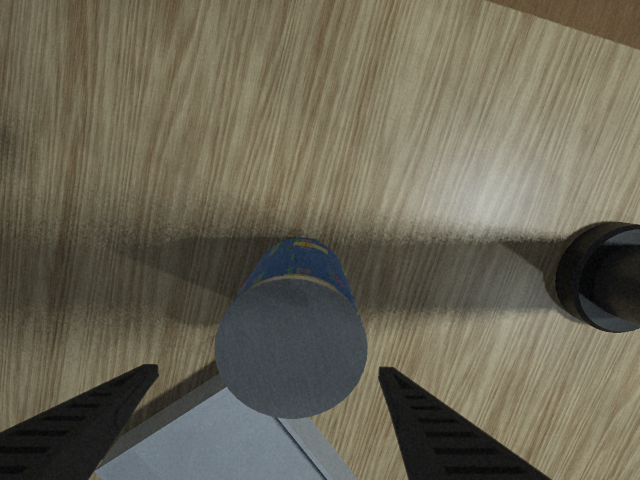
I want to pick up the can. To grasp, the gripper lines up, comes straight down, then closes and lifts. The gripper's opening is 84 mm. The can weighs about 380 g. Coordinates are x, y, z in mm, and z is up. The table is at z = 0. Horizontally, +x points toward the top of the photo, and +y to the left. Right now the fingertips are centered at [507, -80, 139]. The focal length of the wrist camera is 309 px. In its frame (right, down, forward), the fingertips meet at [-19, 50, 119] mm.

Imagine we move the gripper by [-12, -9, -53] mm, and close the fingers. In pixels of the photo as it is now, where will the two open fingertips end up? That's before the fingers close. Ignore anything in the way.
[222, 331] and [373, 333]

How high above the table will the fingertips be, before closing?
86 mm

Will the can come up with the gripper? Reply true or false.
true

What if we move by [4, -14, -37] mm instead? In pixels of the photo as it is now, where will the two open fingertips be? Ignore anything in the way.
[221, 318] and [390, 320]

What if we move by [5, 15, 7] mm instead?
[103, 371] and [341, 373]

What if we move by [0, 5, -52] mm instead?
[195, 313] and [349, 315]

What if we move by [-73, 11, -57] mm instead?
[198, 422] and [337, 423]
